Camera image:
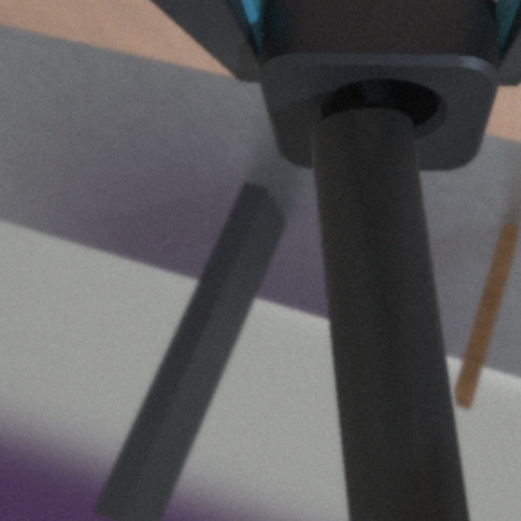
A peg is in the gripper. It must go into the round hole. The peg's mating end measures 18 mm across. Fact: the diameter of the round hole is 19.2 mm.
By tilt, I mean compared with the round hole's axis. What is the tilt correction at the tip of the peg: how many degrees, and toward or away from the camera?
6° away from the camera
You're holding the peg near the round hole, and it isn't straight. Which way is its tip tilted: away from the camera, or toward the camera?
toward
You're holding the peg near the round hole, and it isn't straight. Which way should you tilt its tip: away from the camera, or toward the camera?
away
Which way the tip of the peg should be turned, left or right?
It should be turned to the right.
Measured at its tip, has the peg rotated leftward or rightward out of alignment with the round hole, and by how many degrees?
Leftward, 8°
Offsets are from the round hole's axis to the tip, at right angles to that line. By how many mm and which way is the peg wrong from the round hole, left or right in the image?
4.3 mm left
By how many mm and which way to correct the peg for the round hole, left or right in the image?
4.3 mm right
